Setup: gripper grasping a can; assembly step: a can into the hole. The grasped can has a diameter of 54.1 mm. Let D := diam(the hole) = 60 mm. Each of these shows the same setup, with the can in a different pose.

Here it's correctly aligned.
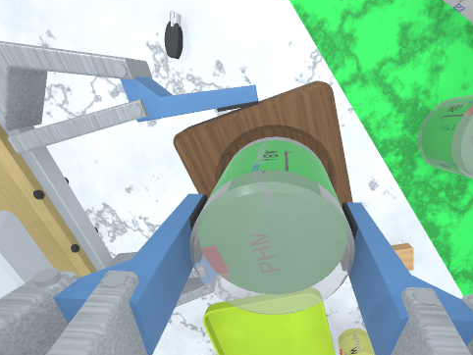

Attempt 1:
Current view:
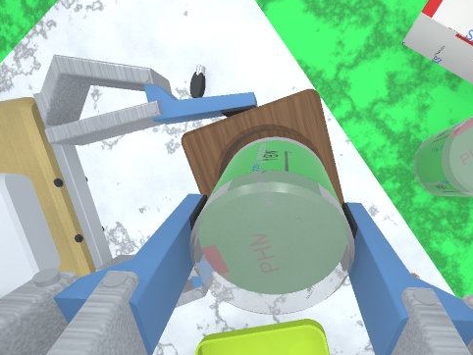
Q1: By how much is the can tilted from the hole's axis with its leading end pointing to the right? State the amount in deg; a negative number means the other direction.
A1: -3.9
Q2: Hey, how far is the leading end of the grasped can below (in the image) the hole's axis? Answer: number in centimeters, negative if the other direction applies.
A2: 0.1
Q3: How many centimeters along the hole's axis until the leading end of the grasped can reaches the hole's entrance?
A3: Hard to tell when looking along the axis: about 0.6 to 2.1 cm. A side view would help.

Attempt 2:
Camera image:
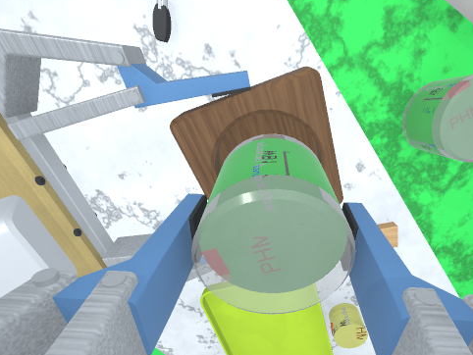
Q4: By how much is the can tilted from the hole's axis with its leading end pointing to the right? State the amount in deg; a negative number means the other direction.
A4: 0.0
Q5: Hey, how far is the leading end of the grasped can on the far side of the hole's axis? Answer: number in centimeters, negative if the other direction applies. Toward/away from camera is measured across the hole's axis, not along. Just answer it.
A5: 0.3
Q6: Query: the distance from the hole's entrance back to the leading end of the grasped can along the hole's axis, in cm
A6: 1.4 cm
